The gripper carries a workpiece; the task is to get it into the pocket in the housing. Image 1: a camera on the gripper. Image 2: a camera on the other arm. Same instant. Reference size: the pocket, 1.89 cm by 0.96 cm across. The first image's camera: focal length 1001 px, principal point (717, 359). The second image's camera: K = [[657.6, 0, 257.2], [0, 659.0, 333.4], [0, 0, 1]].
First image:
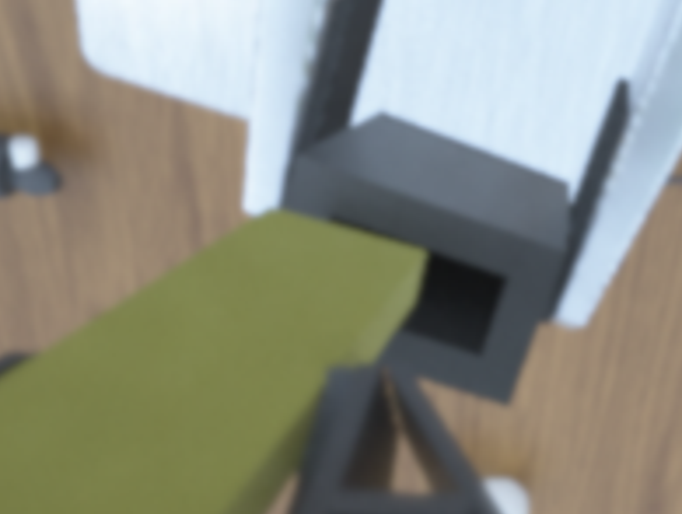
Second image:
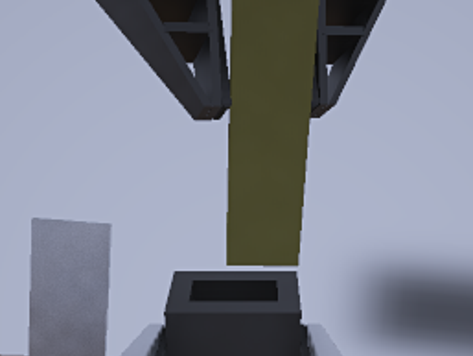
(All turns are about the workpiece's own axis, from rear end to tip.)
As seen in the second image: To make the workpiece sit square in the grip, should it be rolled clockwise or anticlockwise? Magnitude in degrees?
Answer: Anticlockwise, 14 degrees
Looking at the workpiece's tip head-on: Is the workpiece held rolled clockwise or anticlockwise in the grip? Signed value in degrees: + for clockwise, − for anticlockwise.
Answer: -14
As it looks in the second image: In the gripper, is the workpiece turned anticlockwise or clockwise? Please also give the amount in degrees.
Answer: Clockwise, 14 degrees
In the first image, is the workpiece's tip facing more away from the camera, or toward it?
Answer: Away
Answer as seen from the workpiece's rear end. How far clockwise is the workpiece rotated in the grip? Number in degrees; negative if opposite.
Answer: 14
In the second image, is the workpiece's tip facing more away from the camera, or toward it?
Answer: Away
